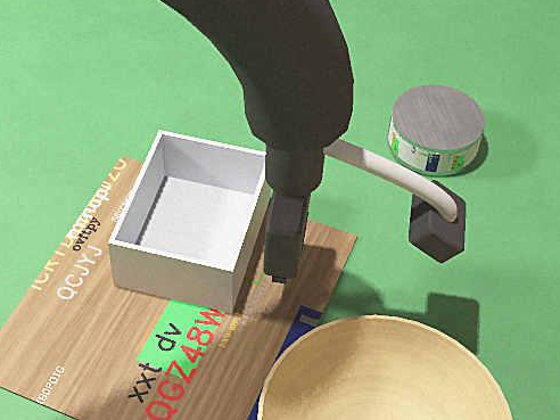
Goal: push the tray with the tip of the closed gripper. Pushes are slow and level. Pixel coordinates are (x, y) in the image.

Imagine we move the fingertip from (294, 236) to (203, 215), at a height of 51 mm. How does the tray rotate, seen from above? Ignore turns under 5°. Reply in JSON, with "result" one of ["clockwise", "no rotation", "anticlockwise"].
{"result": "clockwise"}
